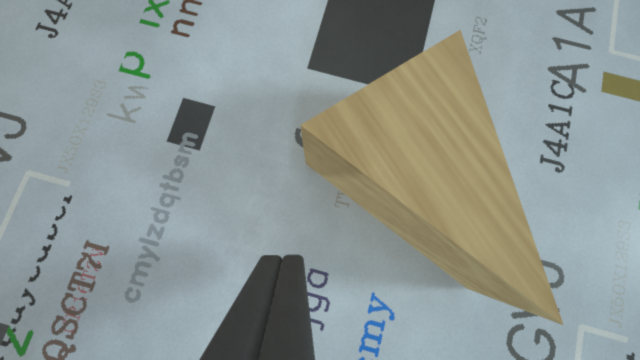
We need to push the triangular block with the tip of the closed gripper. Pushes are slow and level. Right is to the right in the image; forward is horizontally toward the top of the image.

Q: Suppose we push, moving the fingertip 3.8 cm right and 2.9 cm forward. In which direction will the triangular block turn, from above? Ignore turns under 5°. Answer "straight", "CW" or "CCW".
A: straight
